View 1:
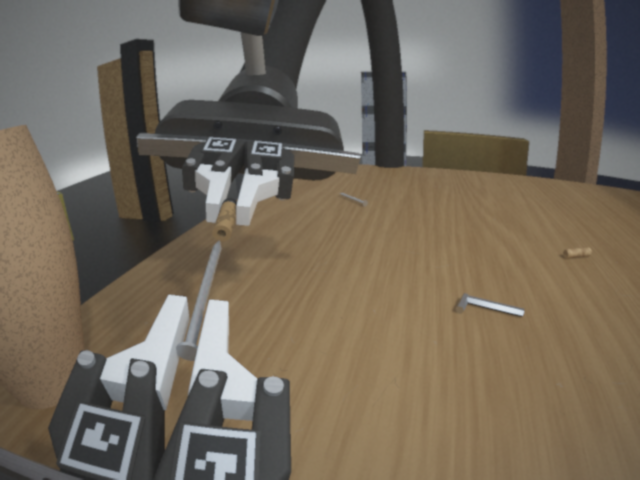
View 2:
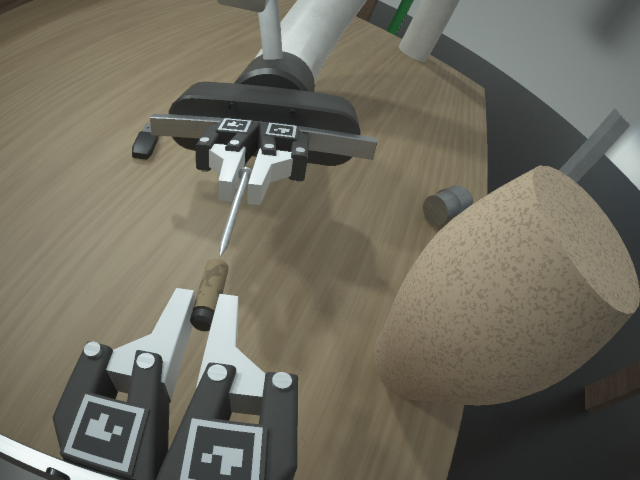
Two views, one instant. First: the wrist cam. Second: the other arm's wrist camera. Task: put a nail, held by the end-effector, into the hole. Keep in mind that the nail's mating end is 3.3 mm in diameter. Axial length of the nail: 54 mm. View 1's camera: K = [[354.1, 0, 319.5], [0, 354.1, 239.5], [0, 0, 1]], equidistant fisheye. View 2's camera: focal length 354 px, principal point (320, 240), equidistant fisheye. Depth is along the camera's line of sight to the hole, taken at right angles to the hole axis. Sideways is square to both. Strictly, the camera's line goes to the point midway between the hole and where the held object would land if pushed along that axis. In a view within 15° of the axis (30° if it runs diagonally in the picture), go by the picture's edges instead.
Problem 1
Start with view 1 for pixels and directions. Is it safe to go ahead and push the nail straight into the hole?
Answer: Yes. It's lined up and straight, so push it straight in.
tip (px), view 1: (219, 240)
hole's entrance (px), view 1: (221, 233)
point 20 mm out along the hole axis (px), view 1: (212, 264)
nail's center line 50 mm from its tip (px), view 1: (191, 342)
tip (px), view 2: (220, 255)
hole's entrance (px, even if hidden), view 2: (217, 266)
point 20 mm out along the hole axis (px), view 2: (228, 228)
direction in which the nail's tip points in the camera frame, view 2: [0.00, 0.66, -0.75]
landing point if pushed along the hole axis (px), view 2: (217, 266)
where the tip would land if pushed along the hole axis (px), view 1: (221, 233)
